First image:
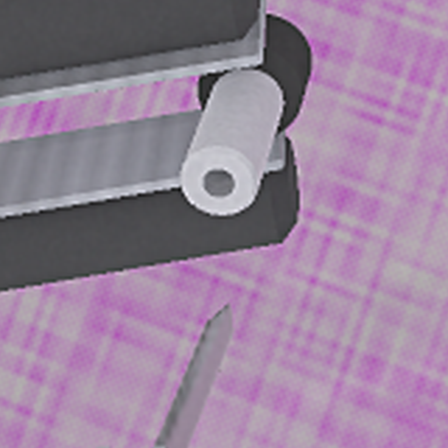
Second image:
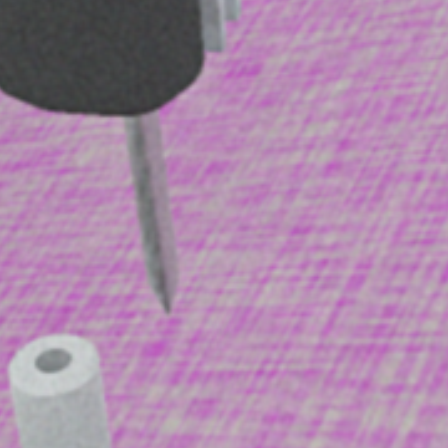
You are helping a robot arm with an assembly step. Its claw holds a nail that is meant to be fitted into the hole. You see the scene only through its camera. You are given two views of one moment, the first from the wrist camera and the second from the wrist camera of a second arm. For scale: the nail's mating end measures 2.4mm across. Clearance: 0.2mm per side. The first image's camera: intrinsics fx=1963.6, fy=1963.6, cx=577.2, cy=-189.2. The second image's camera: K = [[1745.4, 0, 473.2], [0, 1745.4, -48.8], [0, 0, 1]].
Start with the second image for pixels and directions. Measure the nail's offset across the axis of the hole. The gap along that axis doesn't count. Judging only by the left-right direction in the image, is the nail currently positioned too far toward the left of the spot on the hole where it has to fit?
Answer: No
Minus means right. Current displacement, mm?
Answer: -8 mm
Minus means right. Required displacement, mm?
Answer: 8 mm
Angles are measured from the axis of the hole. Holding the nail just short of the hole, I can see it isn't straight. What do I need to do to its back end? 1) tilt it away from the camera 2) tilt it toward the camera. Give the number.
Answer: 1
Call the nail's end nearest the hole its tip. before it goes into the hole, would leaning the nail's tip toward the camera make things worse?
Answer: no
